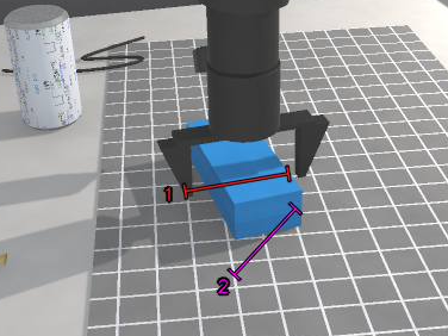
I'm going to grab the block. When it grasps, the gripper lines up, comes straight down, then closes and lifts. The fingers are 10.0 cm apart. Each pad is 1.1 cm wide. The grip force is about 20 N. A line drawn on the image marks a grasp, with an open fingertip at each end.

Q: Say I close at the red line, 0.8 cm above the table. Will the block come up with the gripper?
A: Yes.
